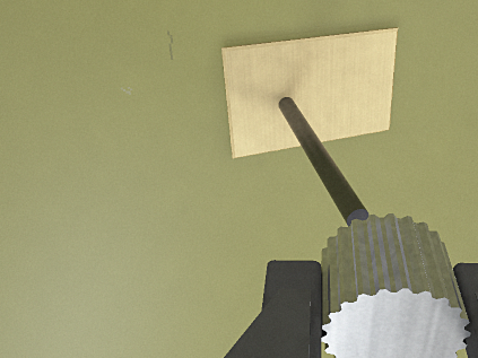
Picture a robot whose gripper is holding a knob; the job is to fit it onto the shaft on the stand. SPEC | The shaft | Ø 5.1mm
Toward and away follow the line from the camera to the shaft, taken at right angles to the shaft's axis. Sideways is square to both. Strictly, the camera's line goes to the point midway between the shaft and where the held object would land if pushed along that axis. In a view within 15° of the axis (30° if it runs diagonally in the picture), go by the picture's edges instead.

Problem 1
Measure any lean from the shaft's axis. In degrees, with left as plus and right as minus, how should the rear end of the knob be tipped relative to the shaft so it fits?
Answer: -19°
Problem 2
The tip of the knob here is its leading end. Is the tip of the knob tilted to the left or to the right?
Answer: The tip is tilted to the right.
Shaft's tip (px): [358, 218]
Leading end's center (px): [383, 259]
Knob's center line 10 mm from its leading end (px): [390, 308]
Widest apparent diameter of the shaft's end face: 24 px
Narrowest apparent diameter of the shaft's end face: 17 px
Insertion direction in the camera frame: [-0.30, -0.41, 0.86]
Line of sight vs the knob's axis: 50°
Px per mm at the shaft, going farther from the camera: 3.4
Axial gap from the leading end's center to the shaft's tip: 11 mm
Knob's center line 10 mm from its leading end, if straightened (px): [410, 303]
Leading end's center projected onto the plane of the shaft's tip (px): [357, 219]
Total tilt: 20°
